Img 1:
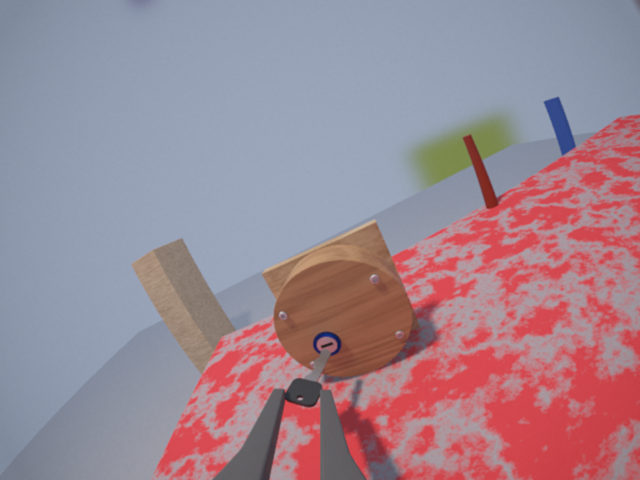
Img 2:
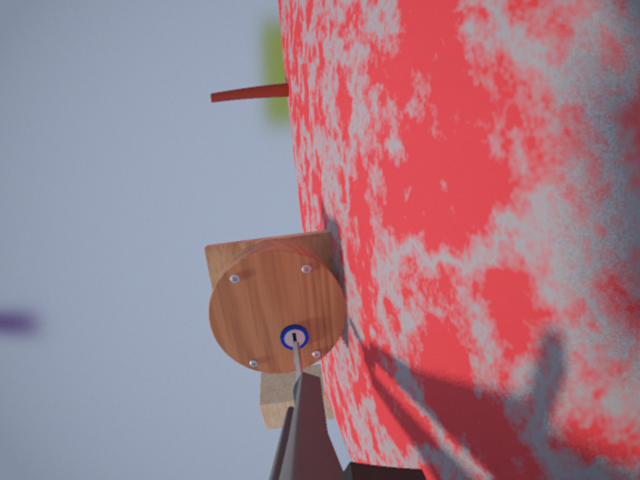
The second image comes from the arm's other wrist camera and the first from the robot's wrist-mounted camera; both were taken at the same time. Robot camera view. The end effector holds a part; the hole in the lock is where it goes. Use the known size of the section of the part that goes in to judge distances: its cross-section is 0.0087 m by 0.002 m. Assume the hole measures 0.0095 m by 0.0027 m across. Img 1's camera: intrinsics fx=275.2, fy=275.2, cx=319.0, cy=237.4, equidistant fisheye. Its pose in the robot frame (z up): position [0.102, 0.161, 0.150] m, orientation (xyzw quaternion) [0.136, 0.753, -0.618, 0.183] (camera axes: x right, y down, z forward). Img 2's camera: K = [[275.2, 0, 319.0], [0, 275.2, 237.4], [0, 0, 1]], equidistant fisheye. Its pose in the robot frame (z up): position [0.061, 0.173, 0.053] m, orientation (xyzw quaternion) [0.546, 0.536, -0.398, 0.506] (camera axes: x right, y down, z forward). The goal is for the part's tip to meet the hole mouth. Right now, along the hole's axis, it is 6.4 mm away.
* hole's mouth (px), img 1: (327, 345)
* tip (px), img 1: (326, 350)
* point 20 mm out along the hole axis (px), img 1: (324, 362)
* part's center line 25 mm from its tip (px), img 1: (313, 373)
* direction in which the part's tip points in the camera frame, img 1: [0.32, -0.28, 0.91]
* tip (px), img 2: (295, 343)
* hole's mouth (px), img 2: (294, 338)
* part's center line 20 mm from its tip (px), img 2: (298, 364)
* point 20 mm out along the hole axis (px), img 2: (298, 353)
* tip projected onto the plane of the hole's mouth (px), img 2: (294, 338)
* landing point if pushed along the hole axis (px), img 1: (326, 344)

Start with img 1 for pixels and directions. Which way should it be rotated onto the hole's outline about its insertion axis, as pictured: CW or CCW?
CCW

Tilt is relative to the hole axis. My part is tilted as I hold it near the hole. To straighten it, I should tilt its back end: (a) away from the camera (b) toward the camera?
b

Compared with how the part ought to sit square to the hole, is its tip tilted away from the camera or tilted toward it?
Toward it

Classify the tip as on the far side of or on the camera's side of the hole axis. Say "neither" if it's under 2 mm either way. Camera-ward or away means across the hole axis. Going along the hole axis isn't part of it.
neither
